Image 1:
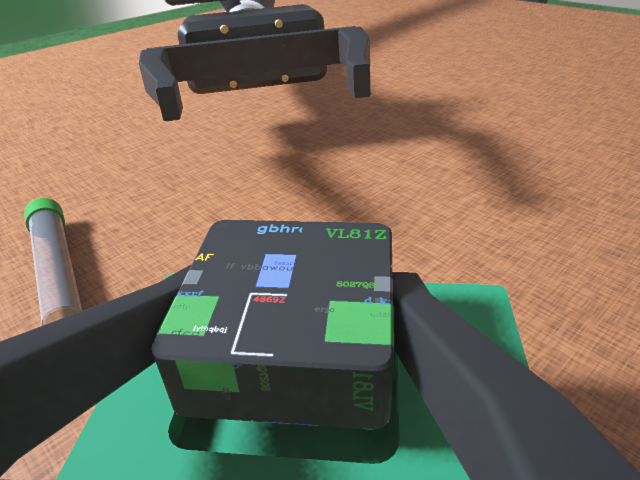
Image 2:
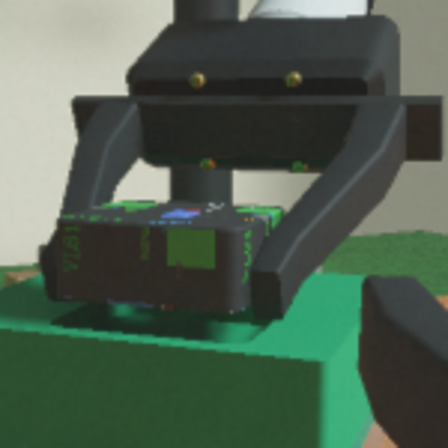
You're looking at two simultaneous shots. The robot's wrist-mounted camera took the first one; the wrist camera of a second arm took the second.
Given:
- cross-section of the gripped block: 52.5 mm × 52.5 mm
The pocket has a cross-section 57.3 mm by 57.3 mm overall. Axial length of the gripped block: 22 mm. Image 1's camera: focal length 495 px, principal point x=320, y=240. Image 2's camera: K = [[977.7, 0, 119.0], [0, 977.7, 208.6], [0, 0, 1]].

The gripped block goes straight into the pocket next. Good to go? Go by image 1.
Yes. It's lined up and straight, so slide it straight in.
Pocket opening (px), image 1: x=294, y=360
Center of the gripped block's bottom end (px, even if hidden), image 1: x=293, y=339
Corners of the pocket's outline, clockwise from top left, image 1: x=222, y=288, x=395, y=295, x=400, y=466, x=160, y=447
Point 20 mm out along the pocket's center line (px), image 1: x=288, y=309
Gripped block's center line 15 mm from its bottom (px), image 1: x=288, y=299
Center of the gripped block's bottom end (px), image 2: x=174, y=288
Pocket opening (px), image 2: x=175, y=312
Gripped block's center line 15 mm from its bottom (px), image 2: x=174, y=236
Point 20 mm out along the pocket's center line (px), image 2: x=176, y=243
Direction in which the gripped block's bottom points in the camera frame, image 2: [0.00, 0.99, 0.12]
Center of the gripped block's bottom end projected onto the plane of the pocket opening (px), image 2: x=174, y=313
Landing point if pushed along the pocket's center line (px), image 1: x=295, y=357
